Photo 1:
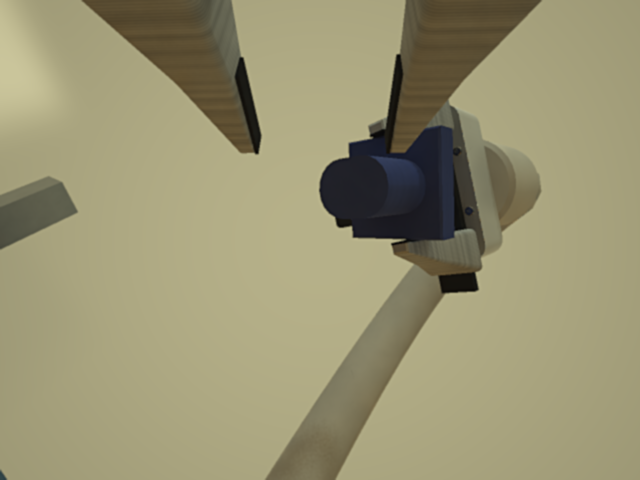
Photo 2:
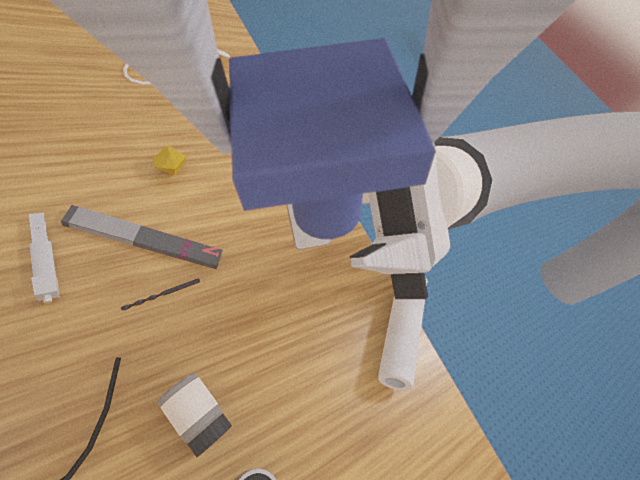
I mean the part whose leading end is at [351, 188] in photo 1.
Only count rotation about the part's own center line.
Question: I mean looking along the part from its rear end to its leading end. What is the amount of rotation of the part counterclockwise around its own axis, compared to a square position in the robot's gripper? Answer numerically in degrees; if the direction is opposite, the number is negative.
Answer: 10
